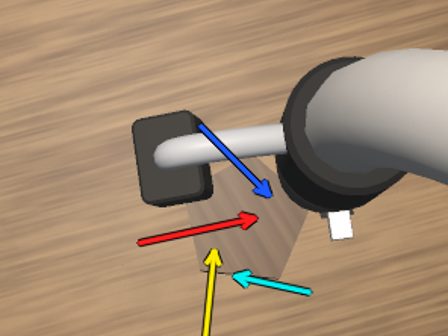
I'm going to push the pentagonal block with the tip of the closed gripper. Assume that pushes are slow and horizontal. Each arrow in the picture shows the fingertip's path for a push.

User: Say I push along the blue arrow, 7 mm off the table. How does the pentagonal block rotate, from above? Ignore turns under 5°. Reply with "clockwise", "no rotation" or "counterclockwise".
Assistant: clockwise
